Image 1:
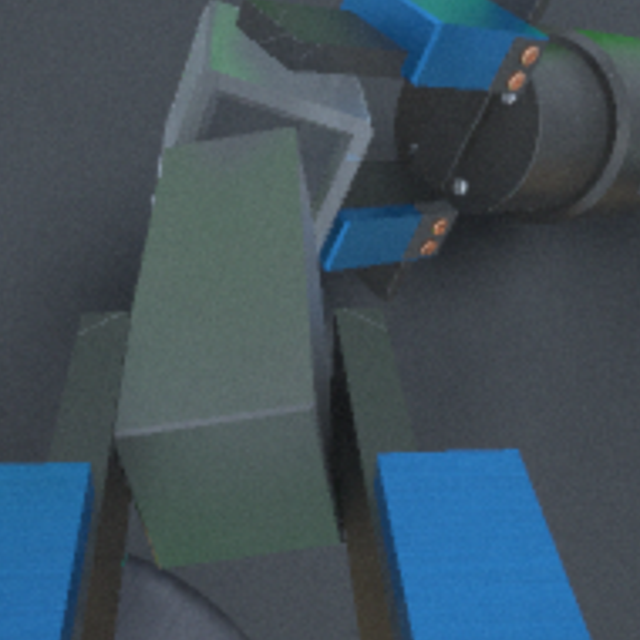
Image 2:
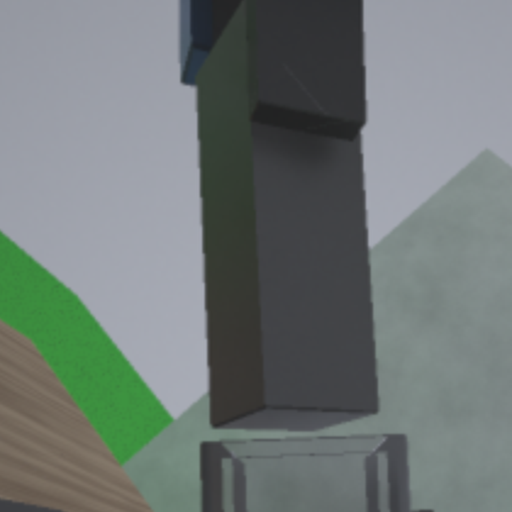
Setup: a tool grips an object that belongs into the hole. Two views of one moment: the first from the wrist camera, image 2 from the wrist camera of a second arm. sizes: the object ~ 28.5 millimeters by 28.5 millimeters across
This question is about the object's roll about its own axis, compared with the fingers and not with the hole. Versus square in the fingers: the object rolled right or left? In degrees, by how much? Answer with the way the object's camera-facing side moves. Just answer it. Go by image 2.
11° right

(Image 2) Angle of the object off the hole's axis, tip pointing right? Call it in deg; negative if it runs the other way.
+1

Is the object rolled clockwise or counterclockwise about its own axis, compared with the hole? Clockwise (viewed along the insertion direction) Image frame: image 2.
Counterclockwise

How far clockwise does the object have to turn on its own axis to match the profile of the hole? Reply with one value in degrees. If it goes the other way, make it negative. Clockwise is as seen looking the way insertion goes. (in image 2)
+30

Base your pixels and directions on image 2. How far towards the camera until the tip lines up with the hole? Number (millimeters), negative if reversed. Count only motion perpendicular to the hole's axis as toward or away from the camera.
+3.3

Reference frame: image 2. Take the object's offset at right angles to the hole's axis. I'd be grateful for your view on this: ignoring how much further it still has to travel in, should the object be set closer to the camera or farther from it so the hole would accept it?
closer

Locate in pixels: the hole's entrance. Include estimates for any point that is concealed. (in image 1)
(259, 174)

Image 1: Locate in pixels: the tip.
(243, 192)

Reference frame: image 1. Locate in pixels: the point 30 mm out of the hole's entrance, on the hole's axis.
(262, 242)

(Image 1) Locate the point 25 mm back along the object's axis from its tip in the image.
(240, 252)

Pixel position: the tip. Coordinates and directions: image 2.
(292, 421)

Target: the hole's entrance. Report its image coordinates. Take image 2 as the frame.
(304, 447)

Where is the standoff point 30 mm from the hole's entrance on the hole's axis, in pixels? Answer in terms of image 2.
(299, 316)

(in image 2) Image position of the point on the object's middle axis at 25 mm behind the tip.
(287, 315)

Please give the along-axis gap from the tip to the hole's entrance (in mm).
6.5

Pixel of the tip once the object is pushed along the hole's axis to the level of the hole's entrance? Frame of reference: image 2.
(293, 449)

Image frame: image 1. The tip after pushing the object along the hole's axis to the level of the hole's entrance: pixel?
(242, 178)
